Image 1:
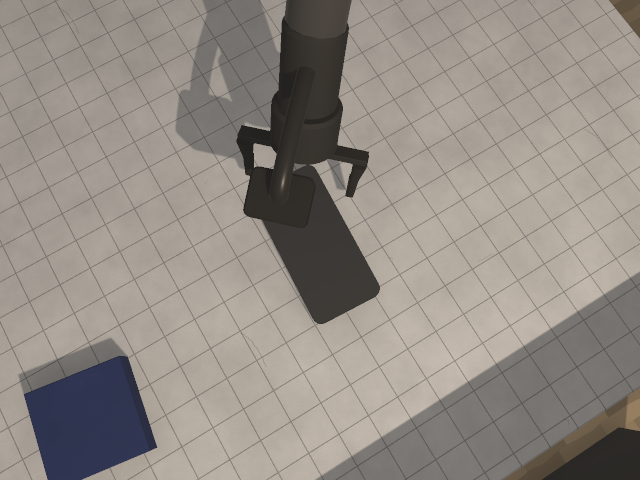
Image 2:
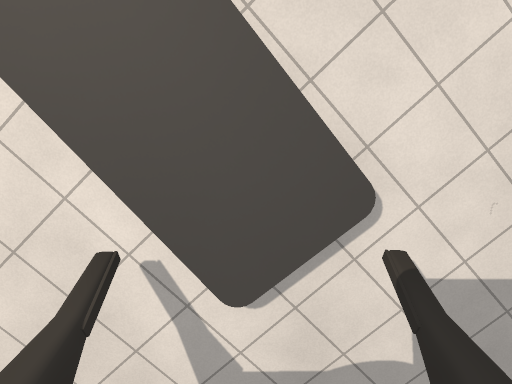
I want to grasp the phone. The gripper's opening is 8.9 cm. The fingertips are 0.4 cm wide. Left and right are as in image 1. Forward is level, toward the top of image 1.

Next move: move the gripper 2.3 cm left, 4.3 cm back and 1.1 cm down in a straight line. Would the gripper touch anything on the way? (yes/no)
yes
